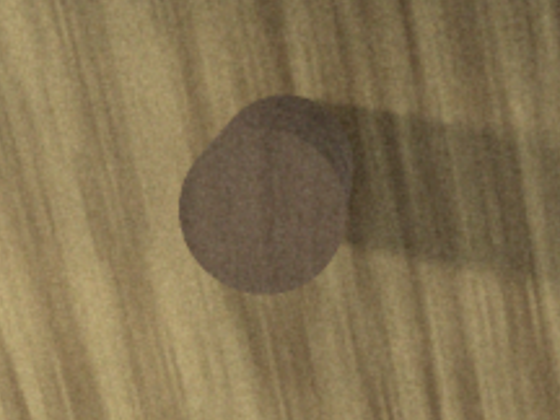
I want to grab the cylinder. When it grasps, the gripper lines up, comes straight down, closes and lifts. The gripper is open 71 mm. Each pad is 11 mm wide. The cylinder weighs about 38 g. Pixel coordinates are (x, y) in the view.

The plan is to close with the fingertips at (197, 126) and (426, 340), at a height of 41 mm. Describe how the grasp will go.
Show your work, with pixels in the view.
Way in: clear.
The fingers overlap it by 29 mm from their tips.
Width at the pads: 33 mm
Once gripped, the pads press on it head-on.
Weight: about 38 g
Center of mass: (275, 185), 1 mm horizontally from the middle of where it's gripped
The pads can hold that.
Answer: It's held firmly, and lifts cleanly.
